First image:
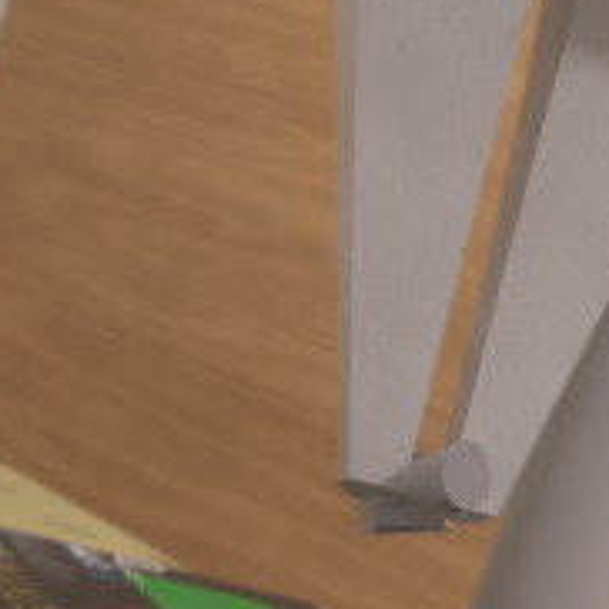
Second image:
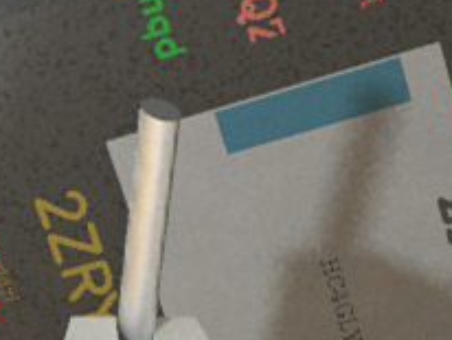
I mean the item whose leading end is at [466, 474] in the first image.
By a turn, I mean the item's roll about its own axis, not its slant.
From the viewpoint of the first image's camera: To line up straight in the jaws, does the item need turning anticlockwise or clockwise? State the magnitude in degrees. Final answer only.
clockwise, 17°
